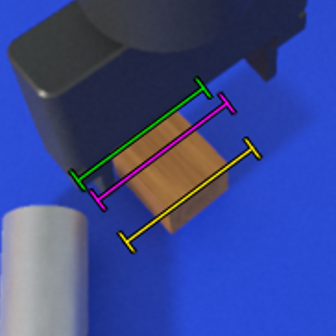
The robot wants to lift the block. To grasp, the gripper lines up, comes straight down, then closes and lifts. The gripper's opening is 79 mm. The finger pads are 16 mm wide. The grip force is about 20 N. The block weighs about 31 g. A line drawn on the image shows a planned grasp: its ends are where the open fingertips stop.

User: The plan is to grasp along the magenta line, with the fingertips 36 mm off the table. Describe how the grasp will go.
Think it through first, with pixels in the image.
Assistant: Open fingertips: [97, 200] and [227, 103]
Way in: clear.
Between the pads: nothing. They close 3 mm short of it.
Answer: The fingers miss it, and close on air.
